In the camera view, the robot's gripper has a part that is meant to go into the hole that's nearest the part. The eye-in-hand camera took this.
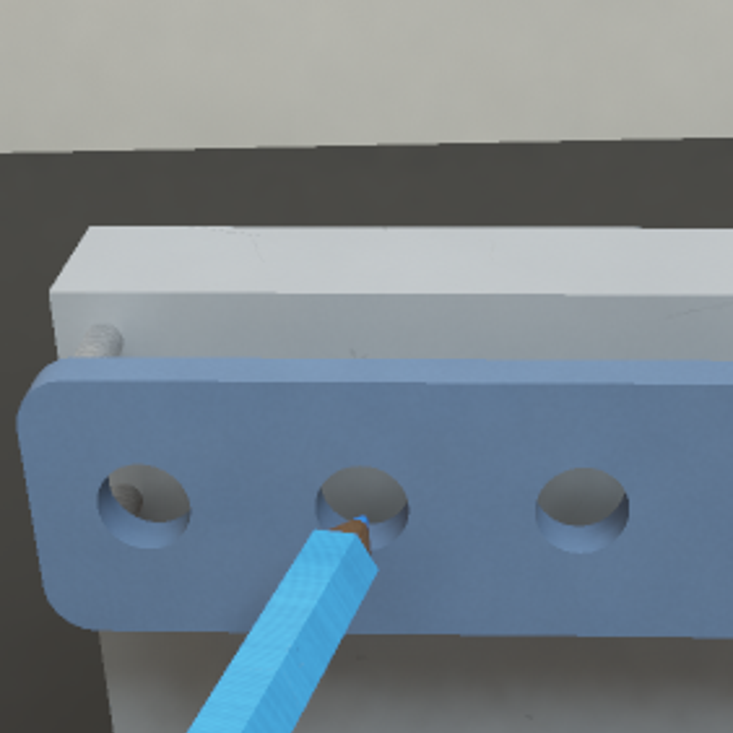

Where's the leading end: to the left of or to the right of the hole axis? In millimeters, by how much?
right, 0.3 mm
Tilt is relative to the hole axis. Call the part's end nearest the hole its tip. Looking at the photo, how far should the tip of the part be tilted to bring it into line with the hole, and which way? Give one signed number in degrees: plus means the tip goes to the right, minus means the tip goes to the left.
-11°
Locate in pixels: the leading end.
(363,519)
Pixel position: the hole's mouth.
(362,509)
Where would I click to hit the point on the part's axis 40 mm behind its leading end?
(264,690)
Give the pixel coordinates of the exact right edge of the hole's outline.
(408,516)
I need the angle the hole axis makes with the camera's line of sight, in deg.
27°
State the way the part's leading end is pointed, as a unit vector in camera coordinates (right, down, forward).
[0.22, -0.57, 0.79]
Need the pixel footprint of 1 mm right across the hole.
8.2
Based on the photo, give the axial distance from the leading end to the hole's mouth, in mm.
1.5 mm
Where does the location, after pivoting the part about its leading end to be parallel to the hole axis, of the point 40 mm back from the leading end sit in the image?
(337,699)
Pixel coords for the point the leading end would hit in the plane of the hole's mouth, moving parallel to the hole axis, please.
(364,513)
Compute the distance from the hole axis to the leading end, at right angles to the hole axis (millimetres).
0.7 mm
